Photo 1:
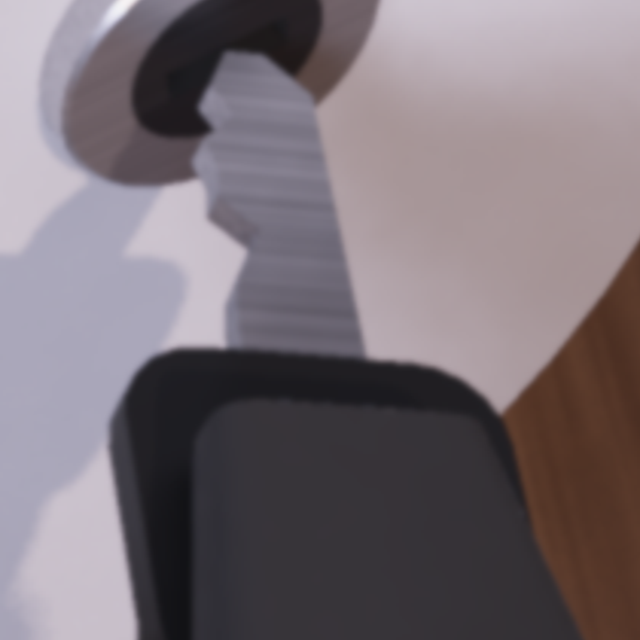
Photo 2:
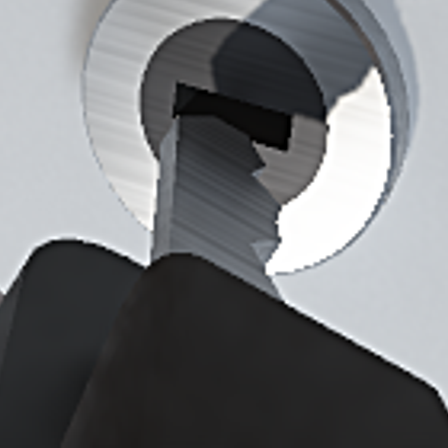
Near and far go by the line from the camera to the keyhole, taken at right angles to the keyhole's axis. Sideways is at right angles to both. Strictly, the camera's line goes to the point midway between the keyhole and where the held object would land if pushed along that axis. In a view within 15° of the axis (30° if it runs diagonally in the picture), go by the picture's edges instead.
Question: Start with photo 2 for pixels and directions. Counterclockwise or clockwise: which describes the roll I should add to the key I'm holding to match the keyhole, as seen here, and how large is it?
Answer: Counterclockwise, 24°.

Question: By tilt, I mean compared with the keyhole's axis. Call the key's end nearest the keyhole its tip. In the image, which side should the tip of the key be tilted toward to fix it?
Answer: Right

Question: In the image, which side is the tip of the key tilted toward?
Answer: Left

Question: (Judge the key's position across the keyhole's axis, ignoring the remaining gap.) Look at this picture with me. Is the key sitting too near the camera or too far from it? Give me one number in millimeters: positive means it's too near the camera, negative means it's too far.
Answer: -1 mm

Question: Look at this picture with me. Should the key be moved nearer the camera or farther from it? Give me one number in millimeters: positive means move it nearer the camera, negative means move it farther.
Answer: +1 mm
